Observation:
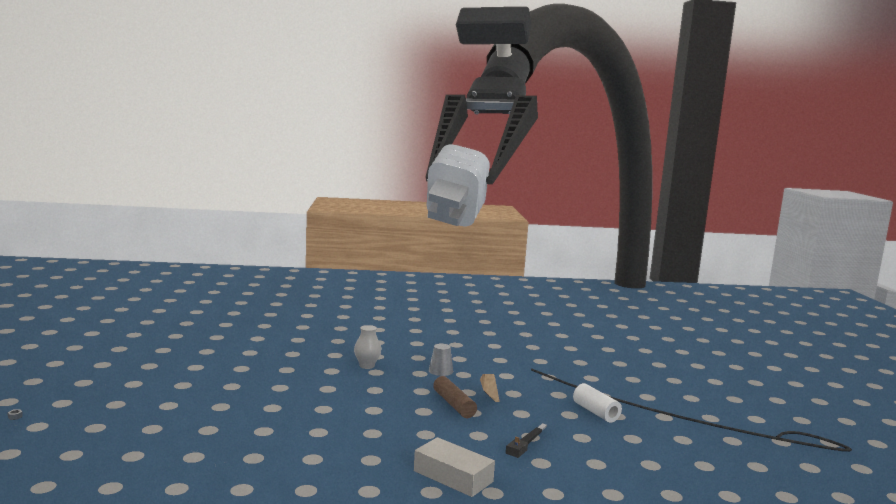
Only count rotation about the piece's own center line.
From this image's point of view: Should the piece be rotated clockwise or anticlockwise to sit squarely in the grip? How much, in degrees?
anticlockwise, 12 degrees

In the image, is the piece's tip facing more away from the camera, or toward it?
toward
